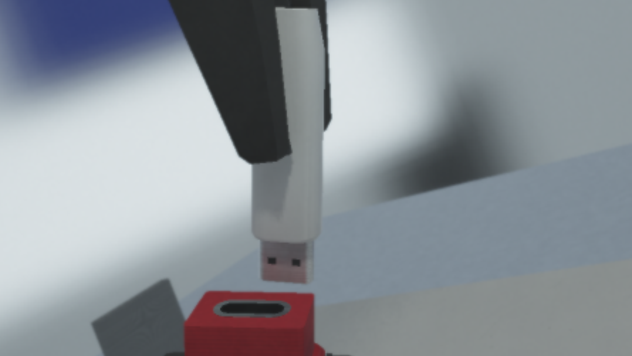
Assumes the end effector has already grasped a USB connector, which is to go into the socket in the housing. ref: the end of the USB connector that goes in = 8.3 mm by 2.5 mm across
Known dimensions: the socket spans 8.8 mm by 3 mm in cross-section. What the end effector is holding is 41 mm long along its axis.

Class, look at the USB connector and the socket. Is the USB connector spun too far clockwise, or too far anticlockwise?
clockwise
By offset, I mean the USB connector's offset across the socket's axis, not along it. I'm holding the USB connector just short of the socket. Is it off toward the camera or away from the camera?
It's off away from the camera.
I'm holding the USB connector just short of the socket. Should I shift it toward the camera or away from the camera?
I should shift it toward the camera.
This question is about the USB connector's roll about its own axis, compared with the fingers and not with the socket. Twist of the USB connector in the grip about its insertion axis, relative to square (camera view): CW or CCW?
CCW
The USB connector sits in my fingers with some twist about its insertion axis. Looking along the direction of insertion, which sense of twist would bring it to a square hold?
Clockwise
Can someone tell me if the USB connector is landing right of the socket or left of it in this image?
It's landing right of it.
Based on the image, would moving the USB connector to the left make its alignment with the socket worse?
No
